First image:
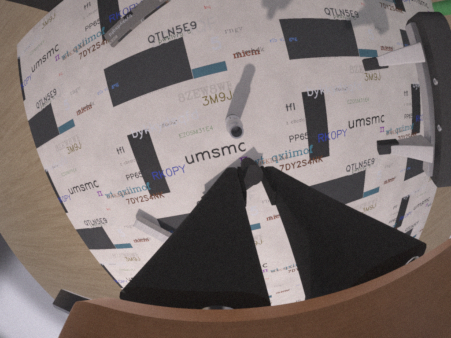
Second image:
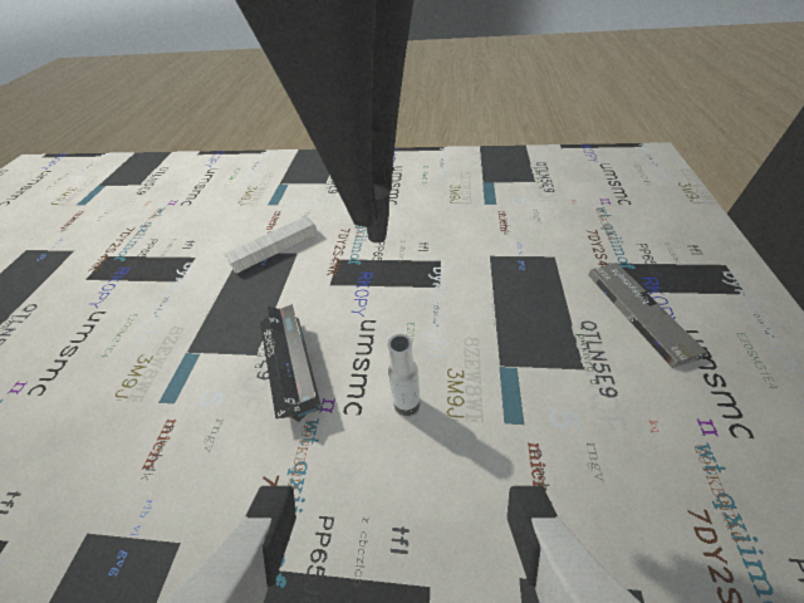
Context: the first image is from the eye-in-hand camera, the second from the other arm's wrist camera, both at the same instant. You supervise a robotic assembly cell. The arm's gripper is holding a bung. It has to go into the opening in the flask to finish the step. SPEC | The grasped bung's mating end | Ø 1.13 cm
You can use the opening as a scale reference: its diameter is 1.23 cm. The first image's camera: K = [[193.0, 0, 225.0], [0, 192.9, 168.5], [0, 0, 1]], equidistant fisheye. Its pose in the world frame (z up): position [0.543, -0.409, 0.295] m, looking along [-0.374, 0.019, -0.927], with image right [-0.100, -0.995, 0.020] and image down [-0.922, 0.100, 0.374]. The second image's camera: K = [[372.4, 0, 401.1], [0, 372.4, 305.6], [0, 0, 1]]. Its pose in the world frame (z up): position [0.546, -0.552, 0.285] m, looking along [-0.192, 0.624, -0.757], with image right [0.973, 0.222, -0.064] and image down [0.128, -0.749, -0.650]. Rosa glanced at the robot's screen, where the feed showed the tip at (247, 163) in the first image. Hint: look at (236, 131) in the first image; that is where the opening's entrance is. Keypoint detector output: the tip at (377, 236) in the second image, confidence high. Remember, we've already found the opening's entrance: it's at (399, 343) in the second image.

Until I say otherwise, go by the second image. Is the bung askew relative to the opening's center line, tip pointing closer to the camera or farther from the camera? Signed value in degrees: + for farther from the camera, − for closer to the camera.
2
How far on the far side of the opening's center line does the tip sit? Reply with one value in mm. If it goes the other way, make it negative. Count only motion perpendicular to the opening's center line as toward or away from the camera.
1.5
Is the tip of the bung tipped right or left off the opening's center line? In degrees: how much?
Left, 5°
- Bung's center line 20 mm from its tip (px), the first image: (251, 172)
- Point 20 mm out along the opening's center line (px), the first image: (238, 135)
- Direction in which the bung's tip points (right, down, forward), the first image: [-0.01, -0.29, 0.96]
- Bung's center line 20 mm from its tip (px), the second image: (376, 200)
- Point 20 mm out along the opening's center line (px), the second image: (397, 324)
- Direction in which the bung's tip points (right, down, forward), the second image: [-0.03, 0.64, 0.77]
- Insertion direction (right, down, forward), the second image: [0.06, 0.65, 0.76]
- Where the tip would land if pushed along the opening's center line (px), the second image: (392, 342)
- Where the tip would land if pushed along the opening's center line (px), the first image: (237, 136)
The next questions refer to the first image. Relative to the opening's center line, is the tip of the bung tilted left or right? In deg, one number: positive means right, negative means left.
1
